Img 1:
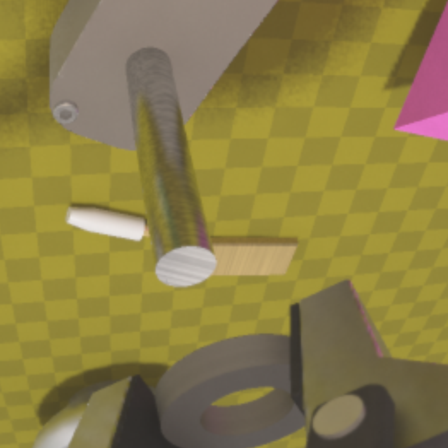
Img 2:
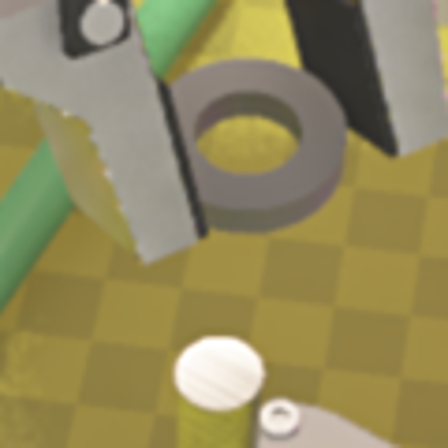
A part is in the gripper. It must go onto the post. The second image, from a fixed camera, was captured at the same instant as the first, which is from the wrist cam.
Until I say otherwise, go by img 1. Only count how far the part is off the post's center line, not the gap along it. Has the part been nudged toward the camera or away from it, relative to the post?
Toward it
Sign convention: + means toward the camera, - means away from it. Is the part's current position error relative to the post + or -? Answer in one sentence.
The error is +.
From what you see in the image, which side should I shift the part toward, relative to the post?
The left
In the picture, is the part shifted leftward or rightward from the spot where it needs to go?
It's shifted rightward.
